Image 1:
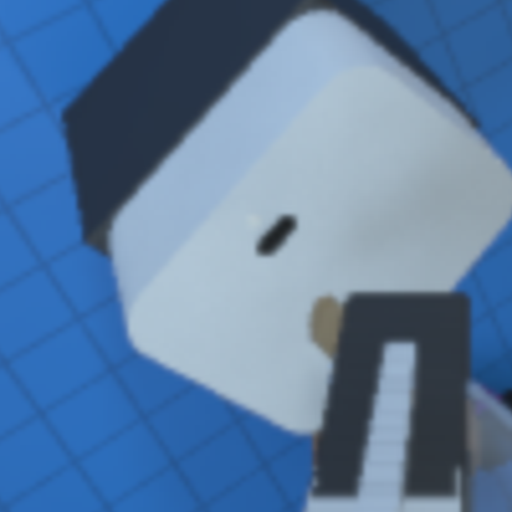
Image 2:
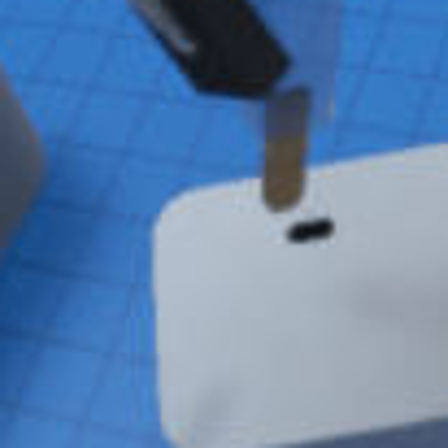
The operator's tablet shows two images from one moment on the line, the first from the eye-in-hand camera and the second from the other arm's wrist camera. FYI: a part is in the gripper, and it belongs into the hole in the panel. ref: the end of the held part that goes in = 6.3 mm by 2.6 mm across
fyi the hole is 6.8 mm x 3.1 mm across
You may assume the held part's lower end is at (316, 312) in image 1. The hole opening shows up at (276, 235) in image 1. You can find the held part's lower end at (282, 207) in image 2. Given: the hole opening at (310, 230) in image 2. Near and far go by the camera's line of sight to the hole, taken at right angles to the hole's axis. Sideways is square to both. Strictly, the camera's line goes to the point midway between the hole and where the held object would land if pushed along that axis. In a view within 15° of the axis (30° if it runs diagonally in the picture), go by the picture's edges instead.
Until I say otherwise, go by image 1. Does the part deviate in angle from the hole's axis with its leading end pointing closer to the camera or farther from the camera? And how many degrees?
14° farther
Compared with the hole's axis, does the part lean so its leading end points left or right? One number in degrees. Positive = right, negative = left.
-10
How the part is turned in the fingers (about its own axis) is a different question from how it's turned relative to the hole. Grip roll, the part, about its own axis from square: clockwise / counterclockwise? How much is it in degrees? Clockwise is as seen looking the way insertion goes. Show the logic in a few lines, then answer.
Across its leading end, its midline runs from (312, 327) to (321, 298)
Square in the fingers, that would run from (319, 326) to (314, 299)
So it's rolled about 31° clockwise
Final answer: 31° clockwise
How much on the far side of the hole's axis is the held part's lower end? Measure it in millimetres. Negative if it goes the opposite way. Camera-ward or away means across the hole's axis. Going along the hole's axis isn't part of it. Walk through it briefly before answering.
Image 1: leading end at (316, 312), hole at (276, 235)
Image 2: leading end at (282, 207), hole at (310, 230)
Let g be the gap along the axis, d the offset away from image 1's camera, and s the offset to the right in image 1
s ≈ 0.6 mm
In image 1 it looks 11.9 mm out along the axis: 0.6 g + 0.8 d = 11.9
In image 2 it looks 4.3 mm out along the axis: 0.58 g - 0.65 d - 0.5 s = 4.3
Solving: g = 13.4 mm, d = 4.9 mm
Final answer: 4.9
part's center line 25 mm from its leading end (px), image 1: (388, 382)
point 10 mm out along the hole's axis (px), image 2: (296, 192)
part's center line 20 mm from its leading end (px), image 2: (287, 97)
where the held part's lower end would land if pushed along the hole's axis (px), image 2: (302, 259)
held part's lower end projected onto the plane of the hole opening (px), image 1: (291, 257)
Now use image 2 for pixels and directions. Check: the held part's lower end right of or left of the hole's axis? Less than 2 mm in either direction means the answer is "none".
left
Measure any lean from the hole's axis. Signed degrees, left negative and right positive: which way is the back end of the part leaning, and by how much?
+16°
